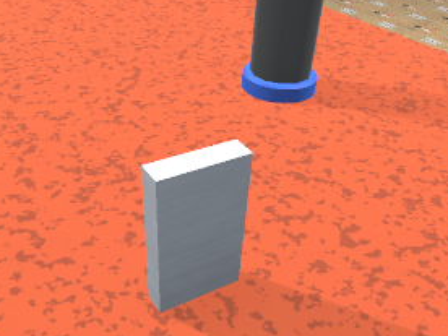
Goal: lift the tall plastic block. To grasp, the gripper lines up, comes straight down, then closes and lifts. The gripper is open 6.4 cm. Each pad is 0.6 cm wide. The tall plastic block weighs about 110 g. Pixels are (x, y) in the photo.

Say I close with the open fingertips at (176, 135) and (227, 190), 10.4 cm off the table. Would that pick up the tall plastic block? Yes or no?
Yes
